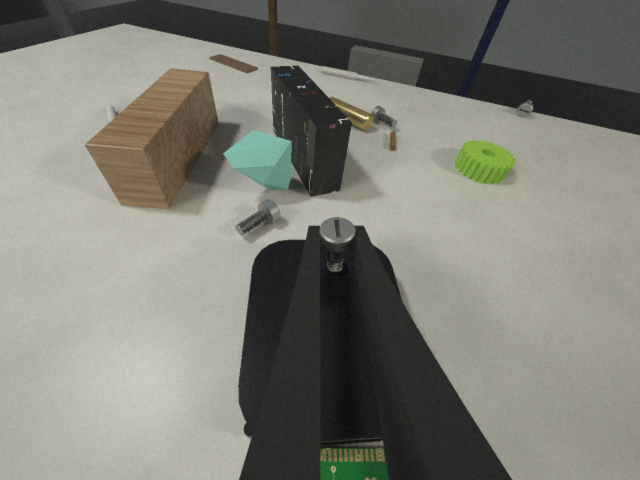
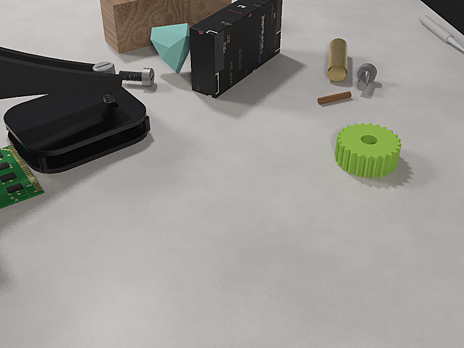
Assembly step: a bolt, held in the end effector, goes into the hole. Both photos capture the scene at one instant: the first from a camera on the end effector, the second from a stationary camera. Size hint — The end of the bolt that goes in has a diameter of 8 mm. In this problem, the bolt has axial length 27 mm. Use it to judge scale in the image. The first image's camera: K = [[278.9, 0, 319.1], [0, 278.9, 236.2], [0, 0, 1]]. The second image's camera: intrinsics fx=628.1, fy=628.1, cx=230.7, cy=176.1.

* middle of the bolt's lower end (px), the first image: (334, 265)
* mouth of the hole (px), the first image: (340, 268)
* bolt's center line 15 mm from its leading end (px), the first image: (336, 246)
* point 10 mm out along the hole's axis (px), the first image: (342, 256)
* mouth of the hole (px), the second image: (112, 105)
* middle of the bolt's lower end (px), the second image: (109, 100)
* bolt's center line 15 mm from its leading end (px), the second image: (106, 81)
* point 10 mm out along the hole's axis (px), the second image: (110, 93)
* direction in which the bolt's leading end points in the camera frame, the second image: [0.05, 0.83, 0.56]
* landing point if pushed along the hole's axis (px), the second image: (110, 104)
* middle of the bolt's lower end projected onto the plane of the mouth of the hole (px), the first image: (334, 269)
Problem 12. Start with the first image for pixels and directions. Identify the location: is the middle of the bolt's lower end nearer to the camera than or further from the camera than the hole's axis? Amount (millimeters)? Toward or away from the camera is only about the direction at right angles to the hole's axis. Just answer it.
1.3 mm nearer
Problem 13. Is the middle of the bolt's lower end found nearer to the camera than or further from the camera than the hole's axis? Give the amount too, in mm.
1.3 mm nearer
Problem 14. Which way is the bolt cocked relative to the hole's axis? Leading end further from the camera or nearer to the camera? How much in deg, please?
1.4° further
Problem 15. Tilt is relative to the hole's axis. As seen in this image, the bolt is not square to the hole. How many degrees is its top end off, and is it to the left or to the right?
4.4 degrees, to the left
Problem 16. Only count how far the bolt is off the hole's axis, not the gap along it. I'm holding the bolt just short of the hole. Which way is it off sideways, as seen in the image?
Left.
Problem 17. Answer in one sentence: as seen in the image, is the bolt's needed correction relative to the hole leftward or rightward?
Its needed correction is rightward.
